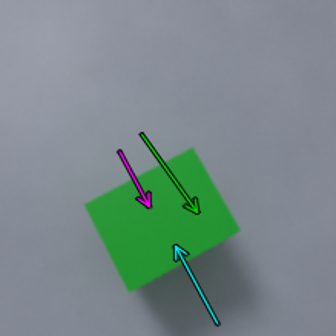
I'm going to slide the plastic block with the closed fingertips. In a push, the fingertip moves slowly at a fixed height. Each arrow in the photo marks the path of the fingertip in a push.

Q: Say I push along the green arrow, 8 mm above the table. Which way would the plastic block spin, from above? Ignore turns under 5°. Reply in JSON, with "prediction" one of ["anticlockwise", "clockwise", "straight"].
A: {"prediction": "clockwise"}

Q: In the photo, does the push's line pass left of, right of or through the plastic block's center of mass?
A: Right of it

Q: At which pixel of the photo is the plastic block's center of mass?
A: (162, 224)

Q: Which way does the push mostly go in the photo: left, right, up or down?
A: down

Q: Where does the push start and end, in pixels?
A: From (141, 134) to (197, 212)
